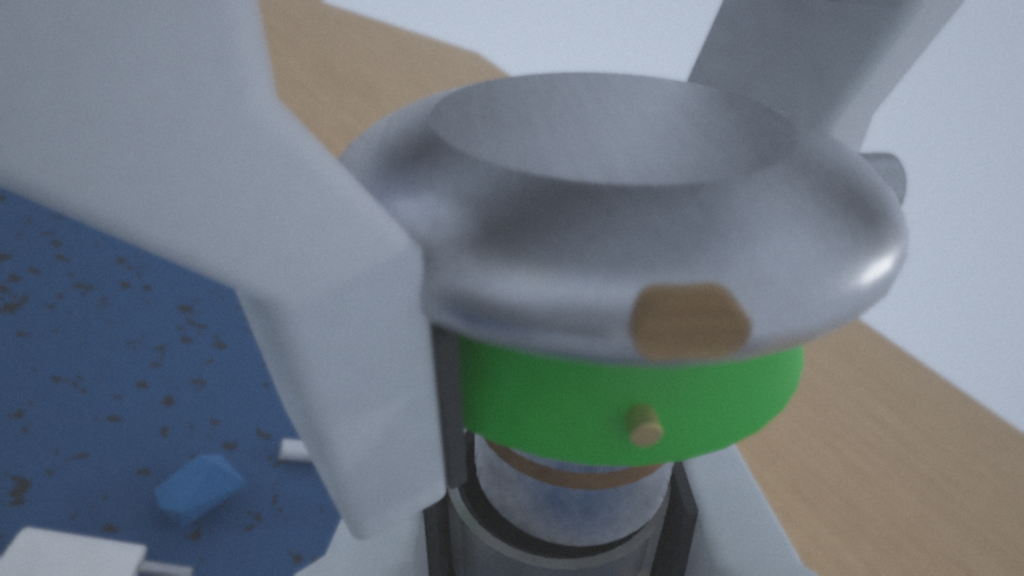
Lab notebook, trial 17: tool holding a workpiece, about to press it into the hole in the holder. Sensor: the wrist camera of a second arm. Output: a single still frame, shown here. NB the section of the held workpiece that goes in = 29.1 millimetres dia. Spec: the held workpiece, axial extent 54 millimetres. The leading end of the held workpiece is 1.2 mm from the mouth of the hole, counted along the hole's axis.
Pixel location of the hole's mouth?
[557, 462]
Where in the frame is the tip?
[570, 463]
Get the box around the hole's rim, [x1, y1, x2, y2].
[461, 394, 653, 551]
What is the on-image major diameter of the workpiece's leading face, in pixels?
183 px
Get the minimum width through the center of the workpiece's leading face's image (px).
145 px
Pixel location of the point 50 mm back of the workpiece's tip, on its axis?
[604, 147]
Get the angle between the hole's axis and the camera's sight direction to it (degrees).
40°
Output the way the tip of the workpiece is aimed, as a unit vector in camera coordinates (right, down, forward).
[-0.01, 0.83, 0.55]
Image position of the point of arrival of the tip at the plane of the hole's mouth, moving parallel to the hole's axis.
[569, 468]
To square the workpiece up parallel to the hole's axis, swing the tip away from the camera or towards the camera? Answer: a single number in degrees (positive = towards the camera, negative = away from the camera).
0
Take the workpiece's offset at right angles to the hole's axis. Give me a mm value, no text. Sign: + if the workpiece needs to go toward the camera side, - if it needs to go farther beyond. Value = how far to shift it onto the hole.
-0.8
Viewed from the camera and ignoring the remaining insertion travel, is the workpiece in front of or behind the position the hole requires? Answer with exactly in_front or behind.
in_front
